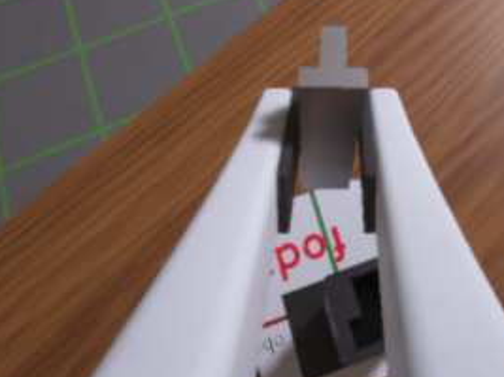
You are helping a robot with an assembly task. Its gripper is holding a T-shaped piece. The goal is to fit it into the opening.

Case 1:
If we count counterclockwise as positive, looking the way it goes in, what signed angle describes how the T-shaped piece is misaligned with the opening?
-19°

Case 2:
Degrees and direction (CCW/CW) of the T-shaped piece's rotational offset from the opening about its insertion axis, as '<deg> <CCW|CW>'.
19 CW

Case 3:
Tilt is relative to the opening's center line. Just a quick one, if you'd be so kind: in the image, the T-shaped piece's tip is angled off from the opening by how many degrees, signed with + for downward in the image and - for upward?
+2°

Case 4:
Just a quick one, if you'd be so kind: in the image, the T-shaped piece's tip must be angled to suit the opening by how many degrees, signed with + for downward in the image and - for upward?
-2°

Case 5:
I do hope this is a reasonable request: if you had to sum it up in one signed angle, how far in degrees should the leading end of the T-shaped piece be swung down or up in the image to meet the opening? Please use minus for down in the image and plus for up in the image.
+2°

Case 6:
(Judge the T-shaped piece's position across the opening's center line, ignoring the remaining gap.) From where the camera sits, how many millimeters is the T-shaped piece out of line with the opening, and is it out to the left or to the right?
9.4 mm, to the left

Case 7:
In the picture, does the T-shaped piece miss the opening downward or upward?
It misses upward in the picture.

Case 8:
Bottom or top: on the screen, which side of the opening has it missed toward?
top

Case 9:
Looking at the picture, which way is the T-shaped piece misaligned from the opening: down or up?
Up
